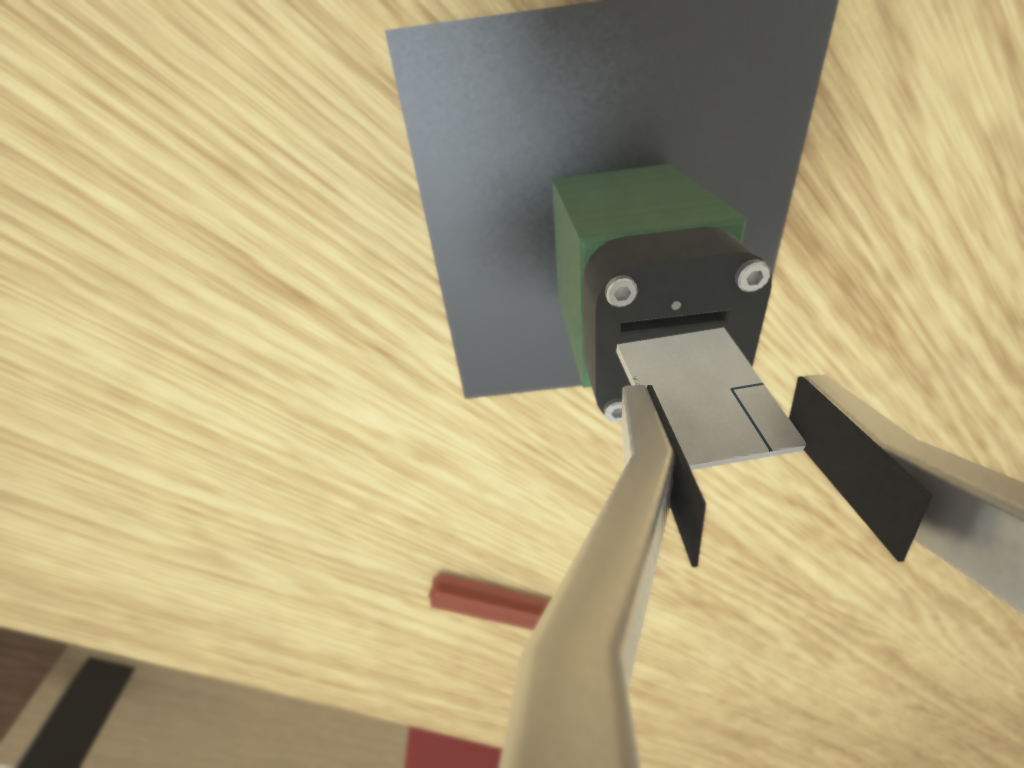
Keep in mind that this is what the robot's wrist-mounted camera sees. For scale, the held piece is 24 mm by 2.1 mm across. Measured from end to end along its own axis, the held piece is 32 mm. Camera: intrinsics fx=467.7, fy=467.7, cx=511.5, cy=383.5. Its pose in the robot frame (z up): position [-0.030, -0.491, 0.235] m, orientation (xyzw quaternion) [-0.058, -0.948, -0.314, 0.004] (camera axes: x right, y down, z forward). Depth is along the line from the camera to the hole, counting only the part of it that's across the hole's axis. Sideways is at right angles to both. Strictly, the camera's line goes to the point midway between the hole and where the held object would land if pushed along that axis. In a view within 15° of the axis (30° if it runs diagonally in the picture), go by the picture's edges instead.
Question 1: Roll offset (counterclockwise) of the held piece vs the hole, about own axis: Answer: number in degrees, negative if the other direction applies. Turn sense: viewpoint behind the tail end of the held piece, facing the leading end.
-1
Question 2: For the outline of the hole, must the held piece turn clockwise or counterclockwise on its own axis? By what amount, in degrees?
1° counterclockwise
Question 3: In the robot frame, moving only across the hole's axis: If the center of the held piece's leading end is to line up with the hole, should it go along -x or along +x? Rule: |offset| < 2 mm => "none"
-x
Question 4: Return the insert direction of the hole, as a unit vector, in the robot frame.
[0.00, 0.00, -1.00]
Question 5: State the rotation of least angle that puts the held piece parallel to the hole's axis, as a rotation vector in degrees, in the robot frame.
[11, 5, 0]
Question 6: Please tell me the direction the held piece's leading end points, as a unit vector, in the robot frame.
[0.09, -0.19, -0.98]
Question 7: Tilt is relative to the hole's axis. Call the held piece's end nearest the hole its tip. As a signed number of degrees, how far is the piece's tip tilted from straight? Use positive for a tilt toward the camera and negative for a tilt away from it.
+12°
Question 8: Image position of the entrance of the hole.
(673, 322)
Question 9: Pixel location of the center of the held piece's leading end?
(669, 338)
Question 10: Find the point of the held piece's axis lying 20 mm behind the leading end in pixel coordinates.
(709, 407)
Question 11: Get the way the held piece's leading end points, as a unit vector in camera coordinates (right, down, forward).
[-0.15, -0.72, 0.68]
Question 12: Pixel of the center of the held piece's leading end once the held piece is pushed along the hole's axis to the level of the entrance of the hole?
(660, 324)
